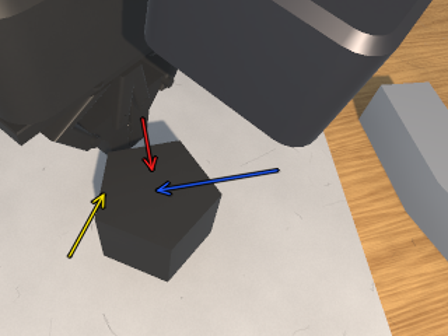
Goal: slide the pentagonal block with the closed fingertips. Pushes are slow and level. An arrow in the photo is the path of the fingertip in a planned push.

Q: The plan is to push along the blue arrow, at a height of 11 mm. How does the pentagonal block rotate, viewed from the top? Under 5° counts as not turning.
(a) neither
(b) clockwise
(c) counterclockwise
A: c
